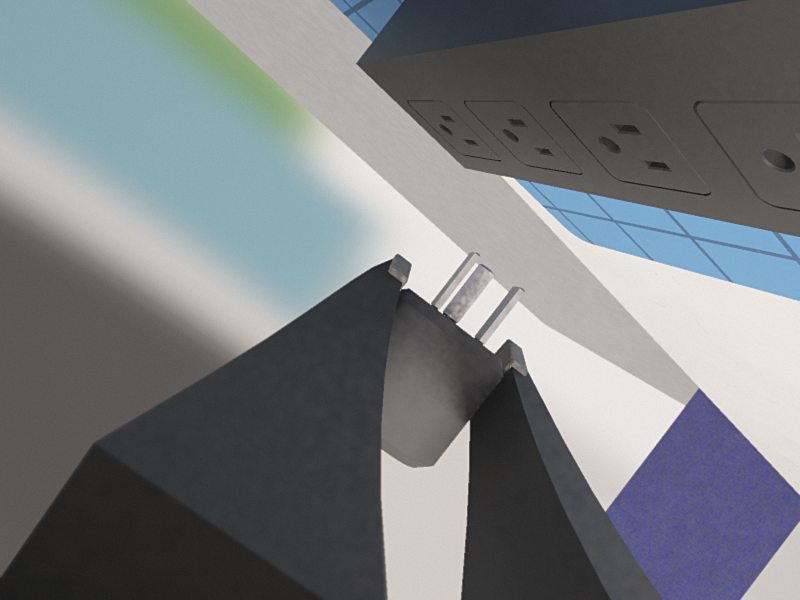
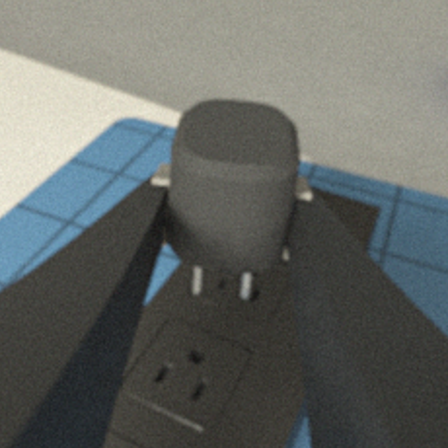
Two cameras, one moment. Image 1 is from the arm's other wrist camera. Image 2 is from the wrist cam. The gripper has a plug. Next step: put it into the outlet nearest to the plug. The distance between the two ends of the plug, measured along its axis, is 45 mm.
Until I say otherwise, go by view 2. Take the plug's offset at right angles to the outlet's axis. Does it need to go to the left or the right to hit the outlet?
left
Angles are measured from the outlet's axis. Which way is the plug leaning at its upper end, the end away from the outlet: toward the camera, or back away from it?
Back away from it
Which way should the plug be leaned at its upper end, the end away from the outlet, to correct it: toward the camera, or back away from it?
Toward the camera
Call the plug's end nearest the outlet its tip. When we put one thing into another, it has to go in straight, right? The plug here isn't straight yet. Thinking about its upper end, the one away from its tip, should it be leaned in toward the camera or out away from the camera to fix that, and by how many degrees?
In toward the camera, 2 degrees.
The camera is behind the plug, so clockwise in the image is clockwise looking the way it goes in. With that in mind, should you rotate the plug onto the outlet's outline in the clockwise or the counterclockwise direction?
Rotate it in the clockwise direction.
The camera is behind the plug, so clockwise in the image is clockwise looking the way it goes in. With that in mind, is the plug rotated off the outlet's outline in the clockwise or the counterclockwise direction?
It's rotated off in the counterclockwise direction.
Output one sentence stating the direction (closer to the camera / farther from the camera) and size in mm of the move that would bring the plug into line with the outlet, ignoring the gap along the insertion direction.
Move it 1 mm farther from the camera.
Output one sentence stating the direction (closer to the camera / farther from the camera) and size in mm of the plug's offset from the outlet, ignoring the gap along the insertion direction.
The plug is 1 mm closer to the camera.
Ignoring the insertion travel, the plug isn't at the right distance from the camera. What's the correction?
Move it farther from the camera.
